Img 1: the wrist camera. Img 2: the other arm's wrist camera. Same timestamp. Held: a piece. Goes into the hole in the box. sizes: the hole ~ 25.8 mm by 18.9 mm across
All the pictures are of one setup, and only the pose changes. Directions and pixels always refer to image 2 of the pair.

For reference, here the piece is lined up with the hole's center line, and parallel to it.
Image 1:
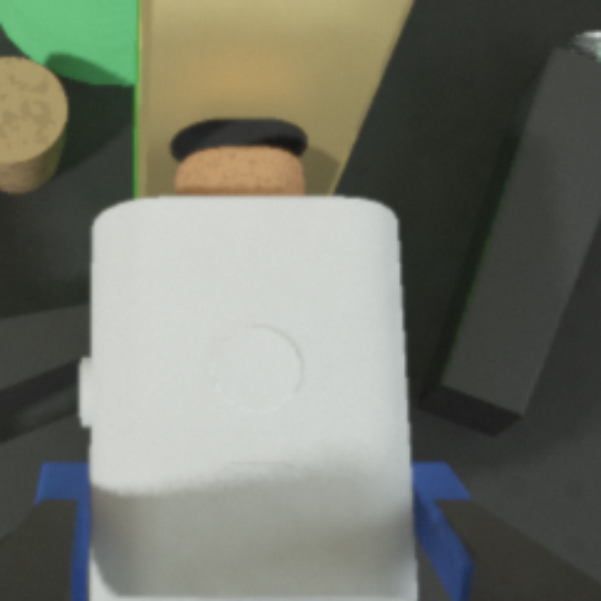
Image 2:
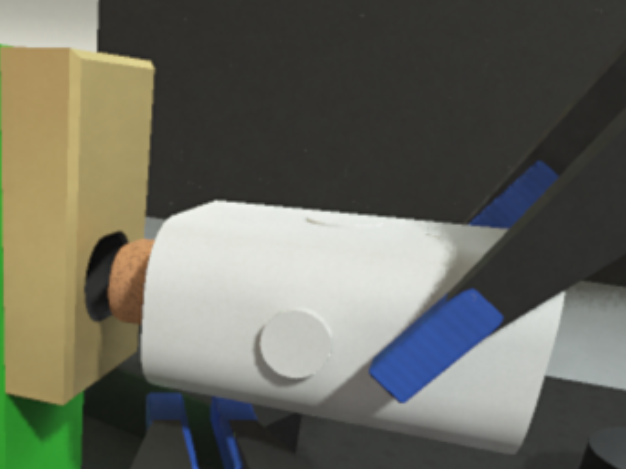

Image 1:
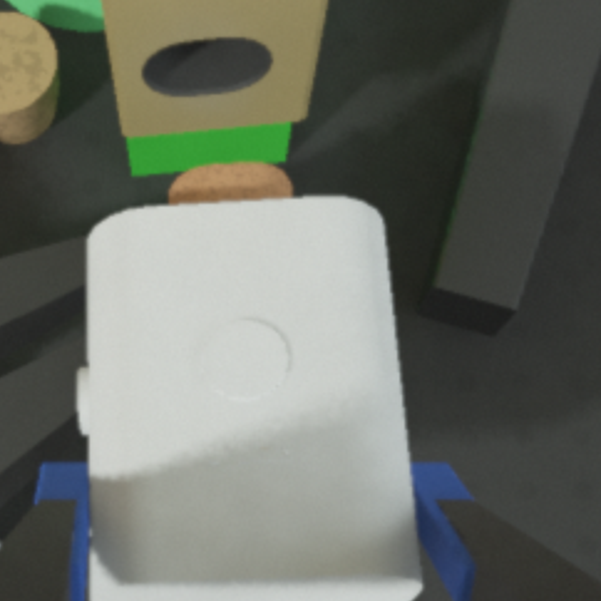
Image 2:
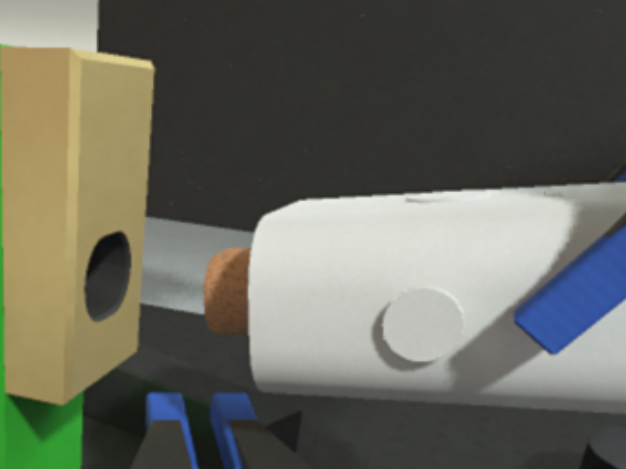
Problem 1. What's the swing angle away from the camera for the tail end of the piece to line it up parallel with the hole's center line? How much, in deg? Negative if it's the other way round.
4
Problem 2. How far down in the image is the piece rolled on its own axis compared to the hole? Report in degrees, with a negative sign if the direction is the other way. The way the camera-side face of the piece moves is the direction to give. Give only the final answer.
0
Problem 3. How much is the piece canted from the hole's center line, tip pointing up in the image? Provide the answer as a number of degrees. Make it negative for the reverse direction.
-8
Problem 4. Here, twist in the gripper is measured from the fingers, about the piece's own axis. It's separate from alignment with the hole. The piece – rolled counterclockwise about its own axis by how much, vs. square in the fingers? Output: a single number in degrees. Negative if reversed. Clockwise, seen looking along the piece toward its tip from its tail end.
4

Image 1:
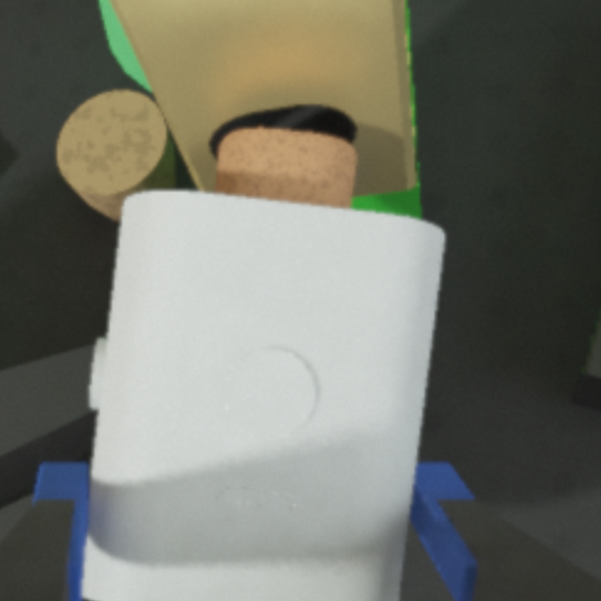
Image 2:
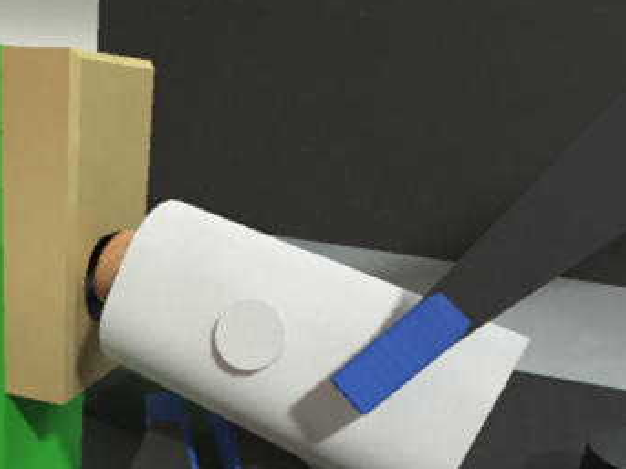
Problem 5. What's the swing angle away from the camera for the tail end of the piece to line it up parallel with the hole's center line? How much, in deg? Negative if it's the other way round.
7
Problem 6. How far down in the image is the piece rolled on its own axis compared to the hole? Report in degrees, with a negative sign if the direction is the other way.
-18
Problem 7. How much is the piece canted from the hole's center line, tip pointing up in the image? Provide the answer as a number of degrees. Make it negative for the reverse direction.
14
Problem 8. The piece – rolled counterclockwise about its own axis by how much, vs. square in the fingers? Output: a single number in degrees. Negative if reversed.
1
